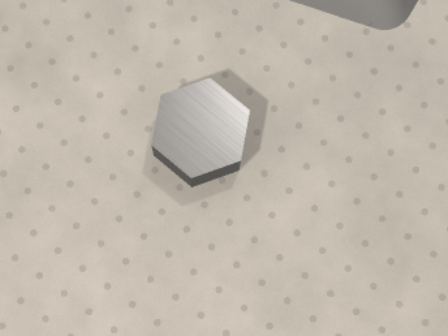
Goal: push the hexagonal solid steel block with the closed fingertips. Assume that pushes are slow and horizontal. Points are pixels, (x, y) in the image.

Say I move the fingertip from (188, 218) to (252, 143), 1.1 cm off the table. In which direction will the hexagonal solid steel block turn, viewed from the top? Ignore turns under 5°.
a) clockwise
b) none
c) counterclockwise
c
